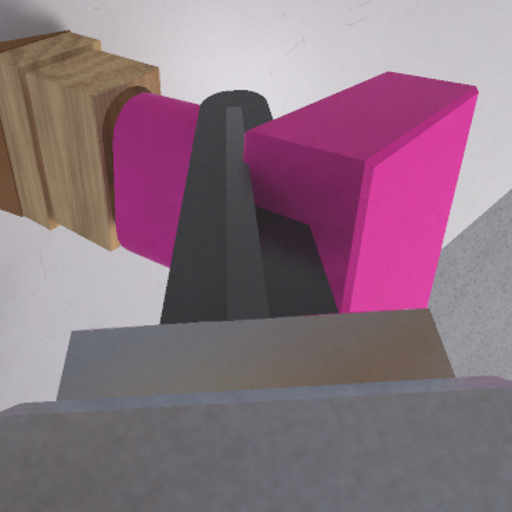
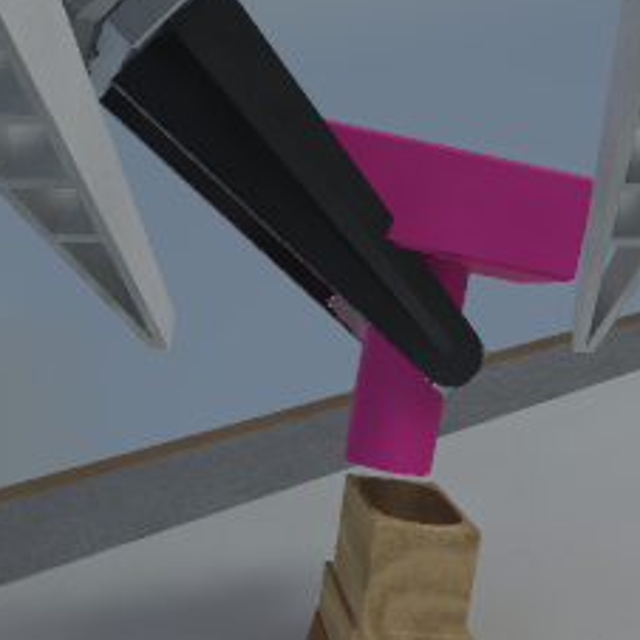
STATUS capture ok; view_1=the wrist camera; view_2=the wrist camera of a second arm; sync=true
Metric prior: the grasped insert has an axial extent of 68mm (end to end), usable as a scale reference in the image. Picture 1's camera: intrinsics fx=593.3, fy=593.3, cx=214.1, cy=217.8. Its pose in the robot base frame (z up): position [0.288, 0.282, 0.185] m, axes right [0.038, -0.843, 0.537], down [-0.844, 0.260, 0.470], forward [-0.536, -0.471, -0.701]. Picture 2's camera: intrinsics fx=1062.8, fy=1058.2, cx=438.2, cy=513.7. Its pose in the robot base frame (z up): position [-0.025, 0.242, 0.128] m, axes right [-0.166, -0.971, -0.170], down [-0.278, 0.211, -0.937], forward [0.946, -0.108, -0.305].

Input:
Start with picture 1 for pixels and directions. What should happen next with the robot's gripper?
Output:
Swing the grasped insert's back end 3 degrees down in the image, pivoting on its tip. Roll it 8 degrees counterclockwise, as seen from its back end. Move the grasped insert 2.3 mm up in the image and 6.7 mm away from the camera. Then slide it straight in.

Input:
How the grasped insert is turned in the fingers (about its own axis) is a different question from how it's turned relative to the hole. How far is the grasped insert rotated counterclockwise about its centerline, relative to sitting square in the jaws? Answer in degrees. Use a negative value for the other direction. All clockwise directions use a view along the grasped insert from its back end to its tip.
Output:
-15

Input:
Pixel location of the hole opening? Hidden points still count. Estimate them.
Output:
(135, 163)

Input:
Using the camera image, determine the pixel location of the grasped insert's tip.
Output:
(142, 175)

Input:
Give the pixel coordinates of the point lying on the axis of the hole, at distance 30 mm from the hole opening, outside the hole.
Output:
(224, 199)

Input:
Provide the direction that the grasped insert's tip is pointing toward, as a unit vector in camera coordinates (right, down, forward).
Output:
[-0.81, -0.29, 0.51]

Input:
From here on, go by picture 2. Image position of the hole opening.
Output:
(409, 500)

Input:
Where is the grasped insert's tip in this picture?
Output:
(385, 457)

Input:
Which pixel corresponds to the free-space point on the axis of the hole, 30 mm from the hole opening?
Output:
(428, 375)

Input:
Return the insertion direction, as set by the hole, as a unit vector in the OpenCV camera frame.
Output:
[-0.16, 0.96, 0.23]

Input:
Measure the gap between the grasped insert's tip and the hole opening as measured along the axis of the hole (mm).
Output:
9.1 mm

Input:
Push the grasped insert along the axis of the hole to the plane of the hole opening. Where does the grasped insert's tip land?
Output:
(380, 495)

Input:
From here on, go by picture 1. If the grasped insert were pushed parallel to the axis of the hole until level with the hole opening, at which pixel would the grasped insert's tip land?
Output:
(116, 164)

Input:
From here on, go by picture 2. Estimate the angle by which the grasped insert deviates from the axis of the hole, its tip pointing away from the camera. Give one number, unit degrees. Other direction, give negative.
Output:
-3

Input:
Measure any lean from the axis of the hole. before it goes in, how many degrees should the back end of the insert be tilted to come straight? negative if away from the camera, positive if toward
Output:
+3°
